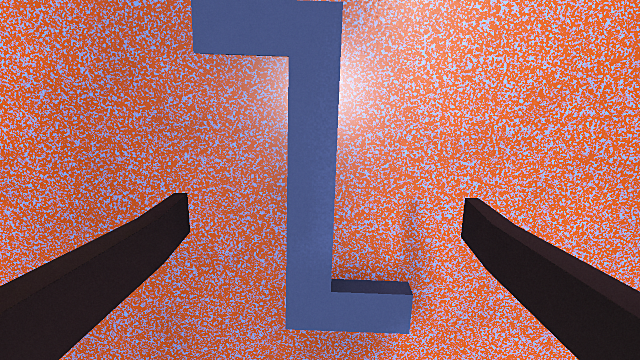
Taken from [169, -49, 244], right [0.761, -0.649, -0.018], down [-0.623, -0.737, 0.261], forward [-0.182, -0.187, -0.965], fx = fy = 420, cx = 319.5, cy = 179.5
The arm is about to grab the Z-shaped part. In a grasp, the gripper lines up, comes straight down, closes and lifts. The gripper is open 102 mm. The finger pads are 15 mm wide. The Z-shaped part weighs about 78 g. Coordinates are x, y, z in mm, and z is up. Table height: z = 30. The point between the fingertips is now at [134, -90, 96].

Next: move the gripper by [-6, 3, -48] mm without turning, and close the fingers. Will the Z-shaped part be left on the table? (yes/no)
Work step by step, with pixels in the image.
Open fingertips: [207, 183] and [418, 186]
Their height above the table: 18 mm
Way in: clear.
Between the pads: nothing. They close 4 mm short of it.
Answer: yes

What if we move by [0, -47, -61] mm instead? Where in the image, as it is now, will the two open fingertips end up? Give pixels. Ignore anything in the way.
[286, 237] and [478, 241]

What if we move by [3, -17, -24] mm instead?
[238, 217] and [474, 222]

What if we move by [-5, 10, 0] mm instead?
[159, 202] and [434, 207]

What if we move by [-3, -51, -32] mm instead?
[283, 272] and [501, 276]

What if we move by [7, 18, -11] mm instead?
[177, 158] and [441, 163]

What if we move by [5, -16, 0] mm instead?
[228, 235] and [499, 240]

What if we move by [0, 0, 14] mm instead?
[176, 226] and [475, 232]

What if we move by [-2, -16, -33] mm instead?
[232, 216] and [456, 220]
